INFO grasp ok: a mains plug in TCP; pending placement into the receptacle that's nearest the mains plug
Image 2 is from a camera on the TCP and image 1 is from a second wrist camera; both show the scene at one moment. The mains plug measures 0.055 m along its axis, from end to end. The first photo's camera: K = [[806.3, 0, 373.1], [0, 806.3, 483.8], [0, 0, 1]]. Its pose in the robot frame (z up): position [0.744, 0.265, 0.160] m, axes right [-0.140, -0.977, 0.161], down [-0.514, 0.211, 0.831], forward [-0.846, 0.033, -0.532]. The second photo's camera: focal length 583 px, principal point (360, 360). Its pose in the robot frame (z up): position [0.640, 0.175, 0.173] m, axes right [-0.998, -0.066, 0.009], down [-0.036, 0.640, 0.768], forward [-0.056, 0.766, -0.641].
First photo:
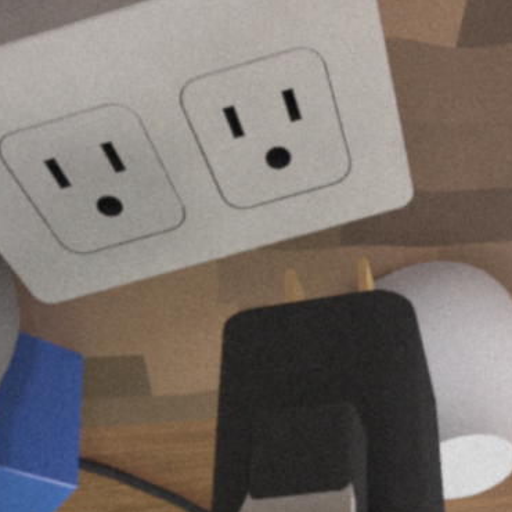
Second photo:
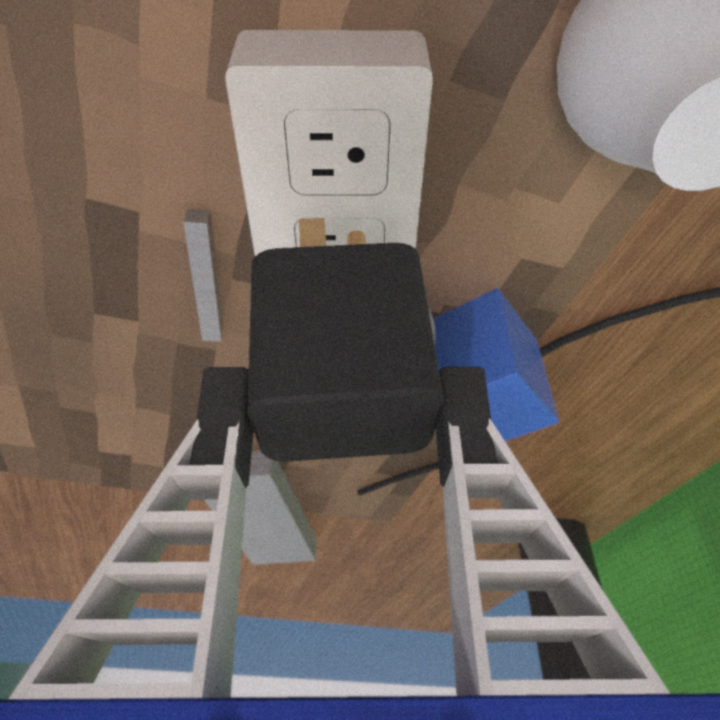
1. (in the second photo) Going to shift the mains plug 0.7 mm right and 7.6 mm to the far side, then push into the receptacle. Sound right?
Not yet. Tilt the mains plug's back end 4° left and 8° to the near side, pivoting on its leading end. Then make that move, and slide it straight in.
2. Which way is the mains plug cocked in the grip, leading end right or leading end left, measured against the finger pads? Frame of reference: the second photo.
left
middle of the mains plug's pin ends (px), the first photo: (336, 293)
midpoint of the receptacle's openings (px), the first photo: (270, 135)
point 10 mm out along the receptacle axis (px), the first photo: (274, 163)
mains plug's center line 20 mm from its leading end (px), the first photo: (337, 385)
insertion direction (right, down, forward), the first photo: [-0.16, -0.83, 0.53]
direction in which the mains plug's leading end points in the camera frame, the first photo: [-0.03, -0.89, 0.46]
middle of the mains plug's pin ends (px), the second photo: (333, 236)
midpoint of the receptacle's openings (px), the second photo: (337, 155)
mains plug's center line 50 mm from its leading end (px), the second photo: (345, 410)
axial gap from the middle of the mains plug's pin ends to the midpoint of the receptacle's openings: 51.4 mm
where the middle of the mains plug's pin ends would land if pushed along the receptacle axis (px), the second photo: (336, 133)
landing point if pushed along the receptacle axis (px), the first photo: (303, 124)
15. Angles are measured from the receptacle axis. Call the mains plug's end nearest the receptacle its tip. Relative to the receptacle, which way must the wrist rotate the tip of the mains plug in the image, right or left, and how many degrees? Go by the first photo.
Left, 8 degrees
